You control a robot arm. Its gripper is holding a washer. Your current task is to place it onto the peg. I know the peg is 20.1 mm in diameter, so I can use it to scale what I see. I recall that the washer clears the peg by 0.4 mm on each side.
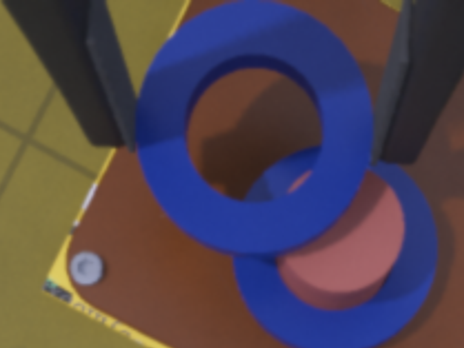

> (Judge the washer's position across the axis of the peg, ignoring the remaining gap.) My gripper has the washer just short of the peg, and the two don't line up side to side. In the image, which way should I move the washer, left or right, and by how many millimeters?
Right, 15 mm
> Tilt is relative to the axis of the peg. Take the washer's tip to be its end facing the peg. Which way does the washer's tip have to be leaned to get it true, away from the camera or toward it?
Toward
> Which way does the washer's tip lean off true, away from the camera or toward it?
Away
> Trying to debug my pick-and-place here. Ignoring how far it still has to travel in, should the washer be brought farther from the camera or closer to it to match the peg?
Closer
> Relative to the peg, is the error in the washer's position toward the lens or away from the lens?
Away from the lens
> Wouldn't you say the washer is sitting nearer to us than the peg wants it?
No
